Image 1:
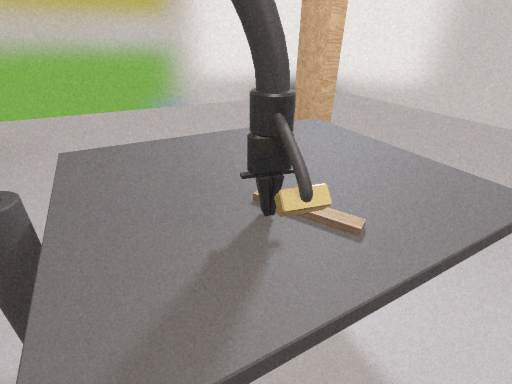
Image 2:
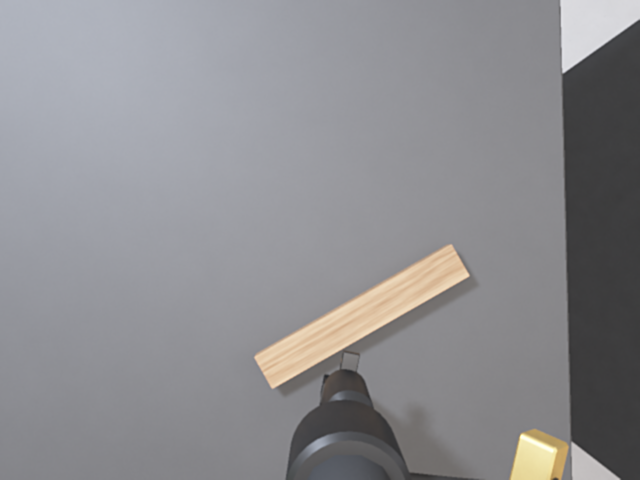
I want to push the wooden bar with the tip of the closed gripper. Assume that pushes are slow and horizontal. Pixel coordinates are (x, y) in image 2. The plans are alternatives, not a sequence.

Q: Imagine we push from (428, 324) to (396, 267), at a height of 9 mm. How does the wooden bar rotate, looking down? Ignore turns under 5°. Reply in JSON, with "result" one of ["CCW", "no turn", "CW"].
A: {"result": "CCW"}

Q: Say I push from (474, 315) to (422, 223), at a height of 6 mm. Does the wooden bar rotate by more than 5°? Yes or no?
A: Yes

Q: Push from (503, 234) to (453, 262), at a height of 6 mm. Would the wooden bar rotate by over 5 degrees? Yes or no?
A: No

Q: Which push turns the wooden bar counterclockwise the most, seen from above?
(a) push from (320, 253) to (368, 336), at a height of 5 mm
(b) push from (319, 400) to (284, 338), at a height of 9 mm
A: (a)

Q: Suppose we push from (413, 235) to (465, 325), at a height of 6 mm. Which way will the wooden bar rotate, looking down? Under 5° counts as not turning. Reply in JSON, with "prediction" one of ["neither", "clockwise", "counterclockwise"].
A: {"prediction": "clockwise"}

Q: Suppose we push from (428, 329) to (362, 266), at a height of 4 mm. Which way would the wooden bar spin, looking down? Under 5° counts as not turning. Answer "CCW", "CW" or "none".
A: CCW
